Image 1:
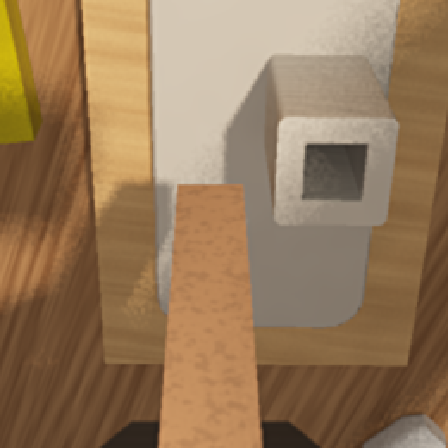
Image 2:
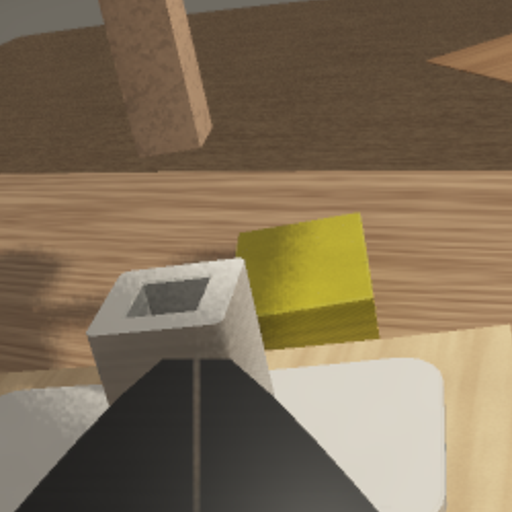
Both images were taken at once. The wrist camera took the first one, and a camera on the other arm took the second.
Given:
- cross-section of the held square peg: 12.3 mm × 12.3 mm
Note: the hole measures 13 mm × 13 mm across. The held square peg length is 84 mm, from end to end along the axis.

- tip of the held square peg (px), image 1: (210, 213)
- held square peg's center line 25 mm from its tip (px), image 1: (210, 281)
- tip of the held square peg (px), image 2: (176, 142)

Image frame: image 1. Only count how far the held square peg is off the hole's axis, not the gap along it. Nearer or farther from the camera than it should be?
nearer
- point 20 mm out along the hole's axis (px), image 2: (140, 191)

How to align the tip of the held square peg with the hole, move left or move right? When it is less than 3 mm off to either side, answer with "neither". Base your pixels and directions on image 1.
right

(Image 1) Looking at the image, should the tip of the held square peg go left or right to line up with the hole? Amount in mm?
25.7 mm right
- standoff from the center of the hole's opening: 19.6 mm
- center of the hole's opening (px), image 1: (334, 173)
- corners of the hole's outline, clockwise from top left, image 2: (142, 282), (209, 274), (195, 309), (123, 317)
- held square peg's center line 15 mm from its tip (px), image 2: (158, 68)

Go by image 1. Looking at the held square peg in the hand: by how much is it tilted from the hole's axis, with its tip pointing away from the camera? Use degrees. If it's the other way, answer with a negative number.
0
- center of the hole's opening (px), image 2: (167, 295)
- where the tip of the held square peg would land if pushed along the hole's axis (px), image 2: (198, 233)
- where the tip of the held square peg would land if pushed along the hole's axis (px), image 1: (210, 170)
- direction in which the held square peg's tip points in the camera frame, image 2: [0.22, 0.90, 0.36]
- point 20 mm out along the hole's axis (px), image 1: (346, 216)
